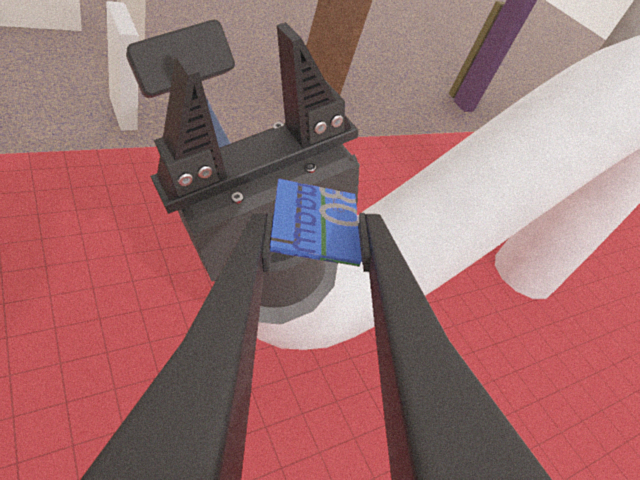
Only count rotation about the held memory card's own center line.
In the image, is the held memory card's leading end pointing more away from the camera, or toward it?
away

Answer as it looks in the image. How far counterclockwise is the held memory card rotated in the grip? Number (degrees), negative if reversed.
-13

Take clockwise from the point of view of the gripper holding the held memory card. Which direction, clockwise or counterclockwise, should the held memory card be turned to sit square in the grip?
counterclockwise

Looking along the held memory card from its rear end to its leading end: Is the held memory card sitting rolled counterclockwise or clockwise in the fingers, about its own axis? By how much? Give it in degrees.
13° clockwise

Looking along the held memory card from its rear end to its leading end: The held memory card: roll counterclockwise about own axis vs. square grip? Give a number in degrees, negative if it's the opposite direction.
-13
